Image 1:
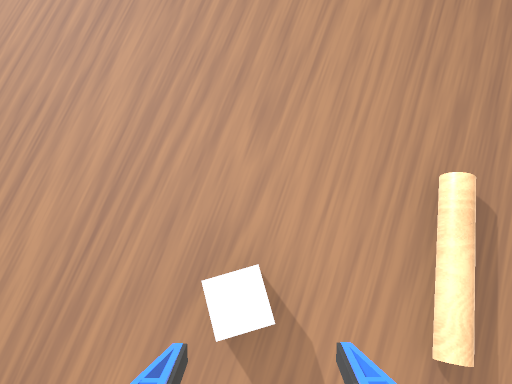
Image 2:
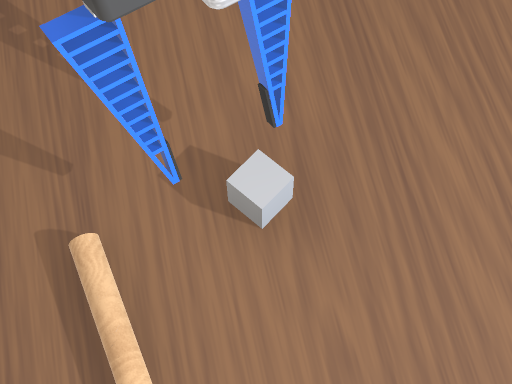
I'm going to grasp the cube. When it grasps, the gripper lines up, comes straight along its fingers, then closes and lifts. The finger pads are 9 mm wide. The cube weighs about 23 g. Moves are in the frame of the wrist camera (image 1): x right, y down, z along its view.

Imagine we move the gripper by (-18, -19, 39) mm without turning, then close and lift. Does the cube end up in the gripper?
Yes

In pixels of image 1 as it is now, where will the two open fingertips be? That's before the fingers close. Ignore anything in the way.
(167, 285) and (286, 285)
